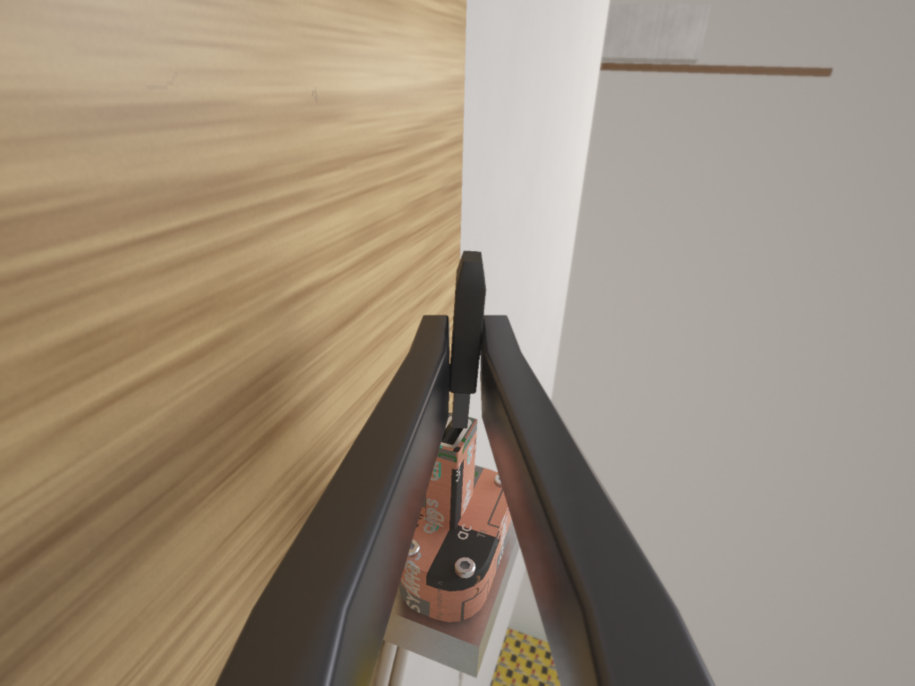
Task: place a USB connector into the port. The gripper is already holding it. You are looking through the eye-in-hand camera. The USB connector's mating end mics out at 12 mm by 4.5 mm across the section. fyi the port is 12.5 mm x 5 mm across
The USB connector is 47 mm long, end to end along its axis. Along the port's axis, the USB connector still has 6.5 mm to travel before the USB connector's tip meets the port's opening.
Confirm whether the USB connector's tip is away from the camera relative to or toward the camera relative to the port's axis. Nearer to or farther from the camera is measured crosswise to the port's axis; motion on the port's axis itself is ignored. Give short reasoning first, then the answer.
Leading end at x=459, y=415, port at x=453, y=431
Gap along the axis ≈ 6.5 mm
Pushed straight in, it lands at x=458, y=434
Its miss has a component of 2.9 px toward the camera
Scale that way ≈ 2.08 px/mm
Offset = 2.9 / 2.08 = 1.4 mm
So: Toward

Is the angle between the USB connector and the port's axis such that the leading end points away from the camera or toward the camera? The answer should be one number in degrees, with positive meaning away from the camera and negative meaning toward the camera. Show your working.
If it were straight, the USB connector would be seen about 55° from end-on
It's seen about 55° from end-on
Its tail end leans 55 - 55 = 0°
So: 0

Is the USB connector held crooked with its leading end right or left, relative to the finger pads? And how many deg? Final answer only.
Left, 4°

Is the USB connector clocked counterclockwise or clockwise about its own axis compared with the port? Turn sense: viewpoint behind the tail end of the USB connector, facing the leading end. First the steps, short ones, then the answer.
Across its leading end, its midline runs from x=451, y=415 to x=467, y=416
Matched to the port, that would run from x=452, y=413 to x=466, y=418
So it's rolled about 20° counterclockwise
So: Counterclockwise
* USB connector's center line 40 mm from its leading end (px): x=470, y=284
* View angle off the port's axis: 53°
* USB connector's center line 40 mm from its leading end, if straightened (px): x=465, y=283
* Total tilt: 2°
